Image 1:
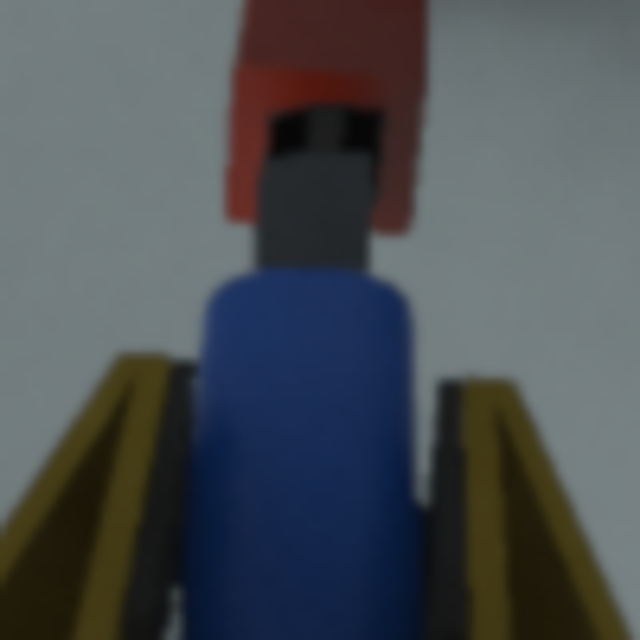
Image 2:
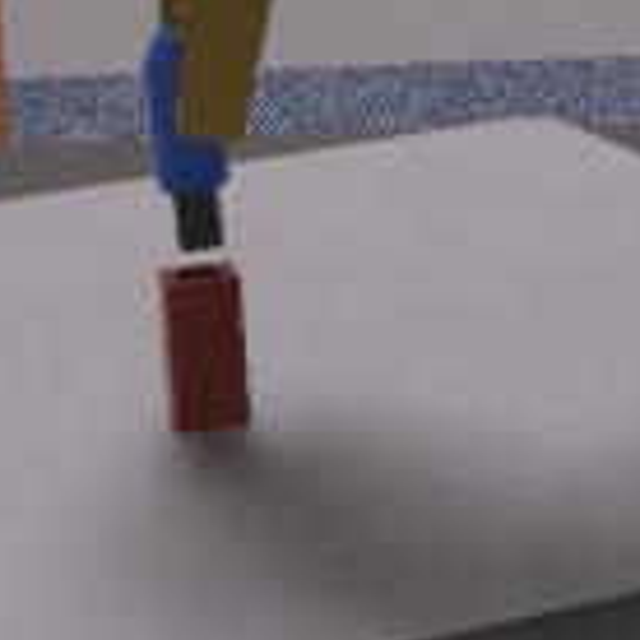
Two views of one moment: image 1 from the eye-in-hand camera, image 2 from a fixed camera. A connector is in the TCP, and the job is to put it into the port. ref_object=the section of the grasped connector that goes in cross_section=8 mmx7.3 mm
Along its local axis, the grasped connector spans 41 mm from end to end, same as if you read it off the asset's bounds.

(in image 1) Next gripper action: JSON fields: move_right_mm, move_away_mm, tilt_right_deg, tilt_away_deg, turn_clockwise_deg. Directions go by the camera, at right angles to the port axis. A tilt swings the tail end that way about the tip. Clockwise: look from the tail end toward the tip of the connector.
{"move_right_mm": 0.6, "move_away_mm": 0.9, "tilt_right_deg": -3, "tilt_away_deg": -3, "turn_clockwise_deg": 0}
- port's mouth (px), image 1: [323, 152]
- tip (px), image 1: [311, 194]
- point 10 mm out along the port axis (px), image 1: [314, 257]
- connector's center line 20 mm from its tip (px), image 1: [304, 448]
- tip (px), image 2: [200, 244]
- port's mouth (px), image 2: [197, 273]
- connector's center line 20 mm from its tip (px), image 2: [188, 142]
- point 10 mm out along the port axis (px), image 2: [194, 221]
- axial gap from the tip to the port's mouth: 5.2 mm
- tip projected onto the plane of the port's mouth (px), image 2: [202, 272]
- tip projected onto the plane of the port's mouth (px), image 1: [316, 142]

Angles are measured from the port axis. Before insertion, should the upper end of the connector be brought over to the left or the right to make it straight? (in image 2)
right

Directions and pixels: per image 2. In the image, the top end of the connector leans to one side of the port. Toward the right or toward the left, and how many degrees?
Toward the left, 2°
